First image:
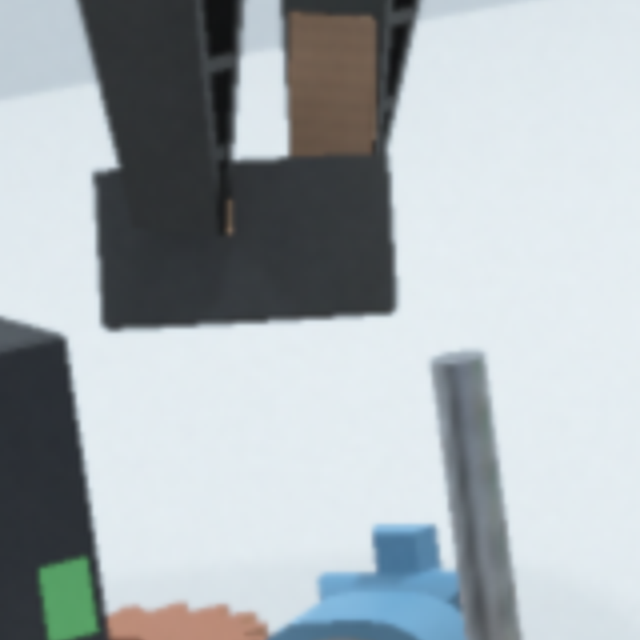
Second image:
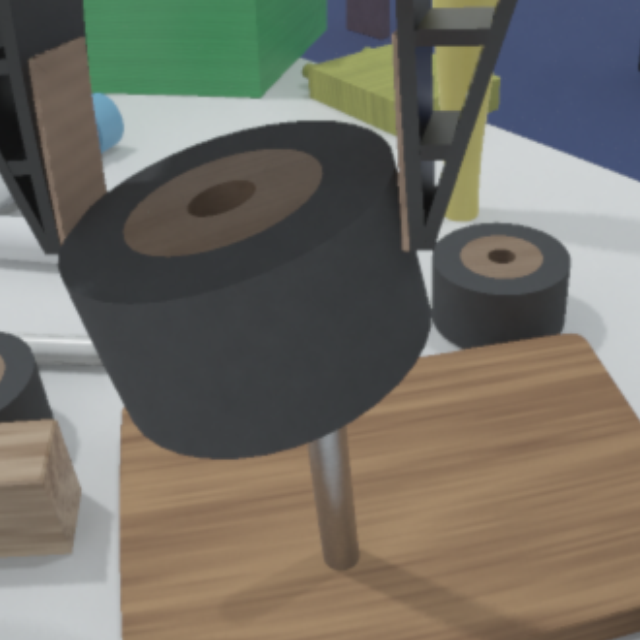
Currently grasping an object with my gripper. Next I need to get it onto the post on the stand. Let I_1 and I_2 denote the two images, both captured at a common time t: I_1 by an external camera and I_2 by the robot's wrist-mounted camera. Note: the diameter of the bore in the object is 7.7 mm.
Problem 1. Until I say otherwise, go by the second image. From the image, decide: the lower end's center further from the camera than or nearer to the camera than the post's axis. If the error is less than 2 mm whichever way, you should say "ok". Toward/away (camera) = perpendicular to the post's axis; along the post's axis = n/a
Nearer

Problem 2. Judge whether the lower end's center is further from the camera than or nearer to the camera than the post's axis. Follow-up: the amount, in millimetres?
Nearer, 27.1 mm

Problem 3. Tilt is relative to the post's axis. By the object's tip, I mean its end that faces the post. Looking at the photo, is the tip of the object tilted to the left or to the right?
To the right.

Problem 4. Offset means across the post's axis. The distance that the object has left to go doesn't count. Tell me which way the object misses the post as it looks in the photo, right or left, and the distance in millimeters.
Left, 5.6 millimeters

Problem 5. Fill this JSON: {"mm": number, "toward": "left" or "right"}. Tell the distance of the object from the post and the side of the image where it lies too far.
{"mm": 5.6, "toward": "left"}
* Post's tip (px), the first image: (457, 357)
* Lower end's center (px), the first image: (250, 323)
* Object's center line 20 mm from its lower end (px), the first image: (241, 165)
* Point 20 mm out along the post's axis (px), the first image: (437, 200)
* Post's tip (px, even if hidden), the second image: (310, 264)
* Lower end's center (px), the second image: (275, 348)
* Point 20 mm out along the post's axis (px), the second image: (301, 138)
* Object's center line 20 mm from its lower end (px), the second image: (221, 200)
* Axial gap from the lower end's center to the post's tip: 5.5 mm
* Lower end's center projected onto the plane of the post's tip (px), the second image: (280, 385)
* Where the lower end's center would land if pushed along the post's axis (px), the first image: (256, 365)
